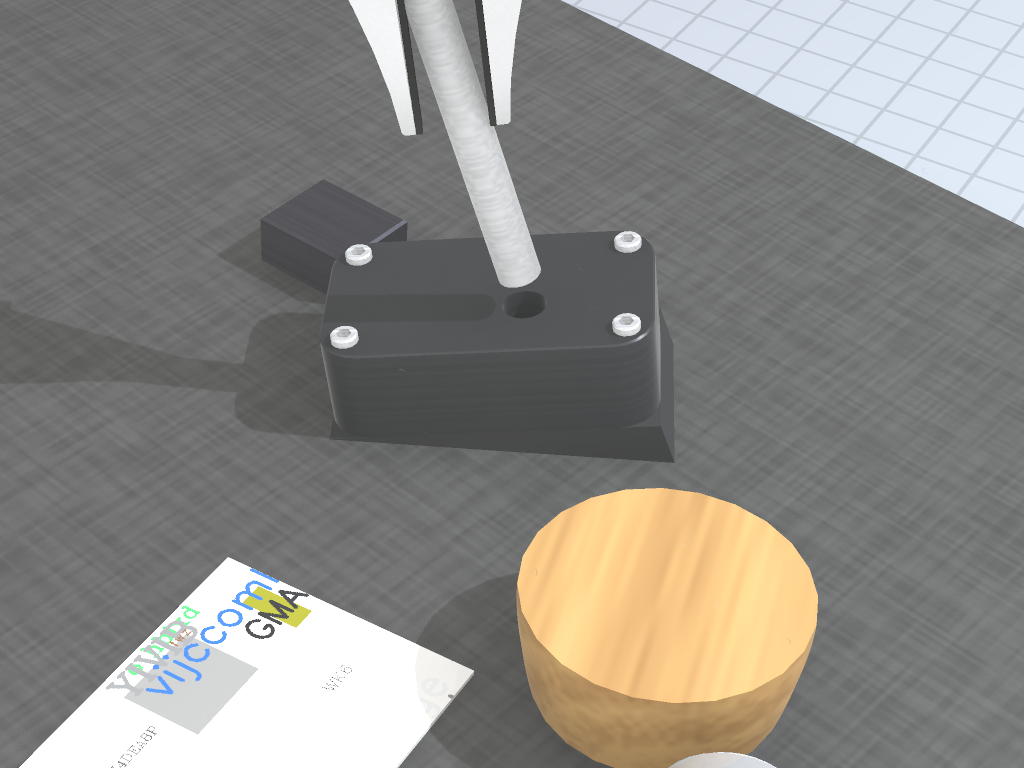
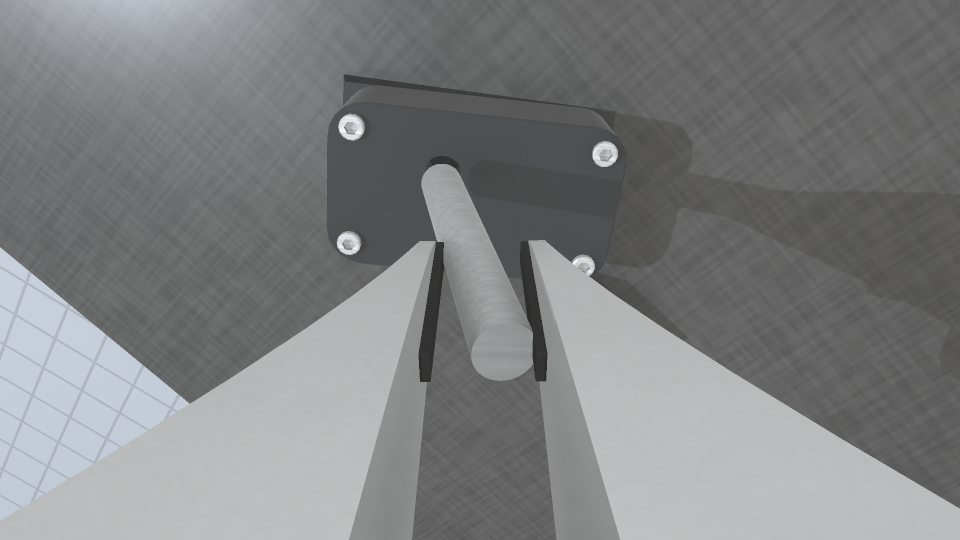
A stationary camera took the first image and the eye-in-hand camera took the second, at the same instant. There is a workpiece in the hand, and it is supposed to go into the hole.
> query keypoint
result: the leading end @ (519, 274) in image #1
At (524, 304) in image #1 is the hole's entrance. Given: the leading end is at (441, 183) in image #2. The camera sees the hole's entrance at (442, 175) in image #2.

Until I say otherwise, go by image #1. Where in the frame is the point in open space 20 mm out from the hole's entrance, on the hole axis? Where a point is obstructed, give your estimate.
(515, 222)

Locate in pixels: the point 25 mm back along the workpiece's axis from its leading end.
(484, 170)

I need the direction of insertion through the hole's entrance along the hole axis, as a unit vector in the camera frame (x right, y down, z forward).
[0.09, 0.77, 0.63]

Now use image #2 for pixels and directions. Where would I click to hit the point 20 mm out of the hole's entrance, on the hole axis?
(437, 205)

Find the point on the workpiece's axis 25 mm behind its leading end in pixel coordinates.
(458, 228)

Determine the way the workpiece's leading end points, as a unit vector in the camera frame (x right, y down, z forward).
[-0.17, -0.45, 0.88]

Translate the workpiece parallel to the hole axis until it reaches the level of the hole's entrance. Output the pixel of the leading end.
(443, 172)

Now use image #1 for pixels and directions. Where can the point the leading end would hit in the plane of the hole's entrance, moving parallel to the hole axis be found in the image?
(523, 306)

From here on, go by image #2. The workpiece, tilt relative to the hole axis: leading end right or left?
left

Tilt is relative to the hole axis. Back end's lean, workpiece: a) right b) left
a

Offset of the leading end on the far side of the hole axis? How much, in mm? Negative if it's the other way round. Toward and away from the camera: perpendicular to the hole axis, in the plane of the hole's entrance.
-1

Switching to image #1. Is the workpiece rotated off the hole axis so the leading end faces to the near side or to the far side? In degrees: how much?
1.4 degrees to the near side

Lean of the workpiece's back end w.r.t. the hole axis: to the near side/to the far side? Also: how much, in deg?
1.4 degrees to the far side
